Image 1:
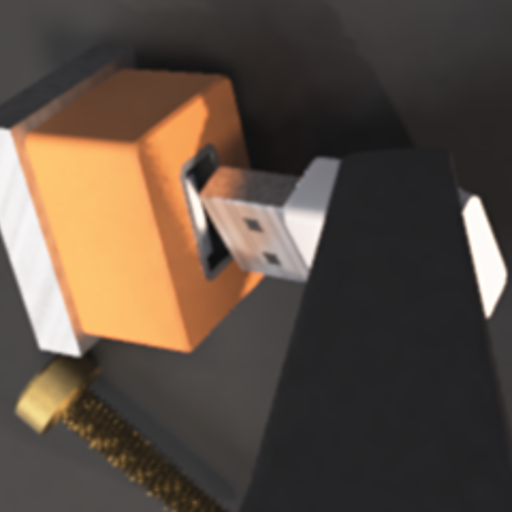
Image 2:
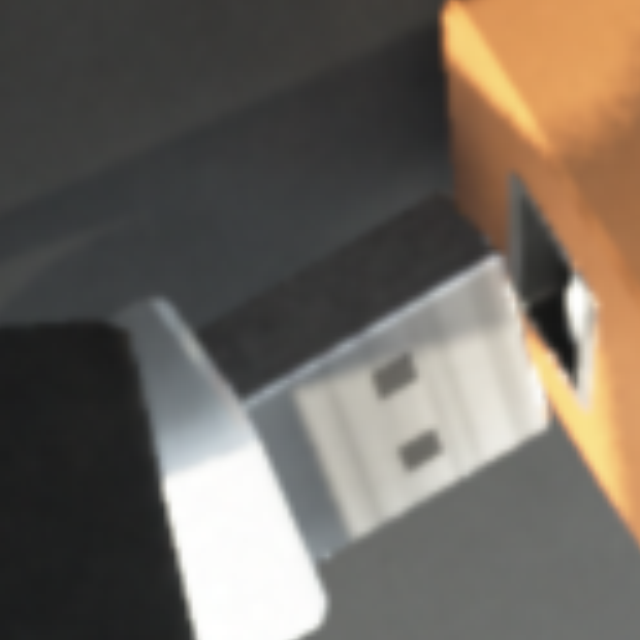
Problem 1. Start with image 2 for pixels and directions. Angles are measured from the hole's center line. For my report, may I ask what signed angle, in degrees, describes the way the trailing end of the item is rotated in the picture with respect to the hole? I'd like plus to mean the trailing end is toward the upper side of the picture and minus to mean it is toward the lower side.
-3°
